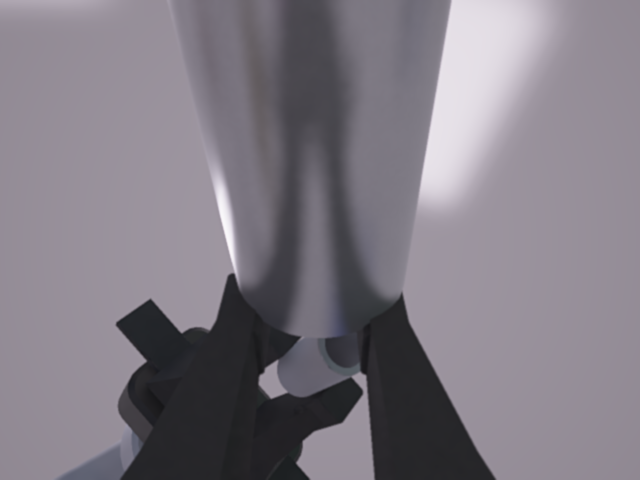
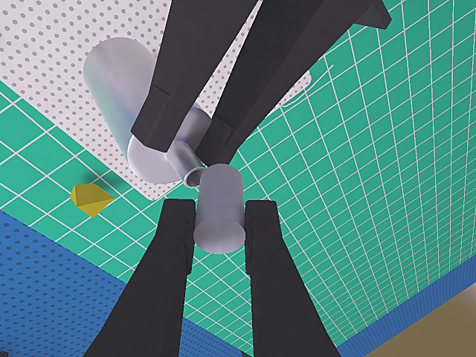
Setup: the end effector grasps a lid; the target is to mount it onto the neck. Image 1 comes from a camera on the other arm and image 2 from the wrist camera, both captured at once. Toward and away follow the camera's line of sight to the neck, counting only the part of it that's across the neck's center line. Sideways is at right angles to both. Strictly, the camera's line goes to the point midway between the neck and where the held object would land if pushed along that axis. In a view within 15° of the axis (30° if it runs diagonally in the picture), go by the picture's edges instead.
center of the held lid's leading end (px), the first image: (344, 345)
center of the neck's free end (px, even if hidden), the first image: (323, 317)
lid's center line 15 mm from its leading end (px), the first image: (319, 359)
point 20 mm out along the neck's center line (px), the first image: (324, 355)
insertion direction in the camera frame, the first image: [-0.03, -0.71, -0.71]
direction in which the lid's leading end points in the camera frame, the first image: [0.45, -0.46, -0.76]
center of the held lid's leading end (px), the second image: (221, 181)
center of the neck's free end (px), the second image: (196, 178)
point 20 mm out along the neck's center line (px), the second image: (221, 213)
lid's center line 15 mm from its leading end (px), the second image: (220, 206)
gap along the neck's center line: 6 mm
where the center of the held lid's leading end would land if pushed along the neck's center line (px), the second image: (213, 171)
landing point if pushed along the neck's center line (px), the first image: (344, 333)
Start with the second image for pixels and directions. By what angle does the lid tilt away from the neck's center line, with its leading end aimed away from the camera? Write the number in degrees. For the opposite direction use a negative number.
+22
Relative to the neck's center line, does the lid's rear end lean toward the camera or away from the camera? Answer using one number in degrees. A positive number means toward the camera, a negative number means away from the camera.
+22
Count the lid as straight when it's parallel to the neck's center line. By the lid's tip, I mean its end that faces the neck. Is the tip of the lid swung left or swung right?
It's swung right.
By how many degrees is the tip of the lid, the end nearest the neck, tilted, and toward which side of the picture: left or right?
23° to the right
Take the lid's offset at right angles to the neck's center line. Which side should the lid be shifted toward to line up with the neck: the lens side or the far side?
the lens side
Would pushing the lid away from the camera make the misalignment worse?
Yes
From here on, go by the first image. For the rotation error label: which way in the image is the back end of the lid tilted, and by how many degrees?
Left, 29°
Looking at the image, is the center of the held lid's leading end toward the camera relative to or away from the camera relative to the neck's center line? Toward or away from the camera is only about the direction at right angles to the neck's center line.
toward
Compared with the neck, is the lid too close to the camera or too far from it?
Too close
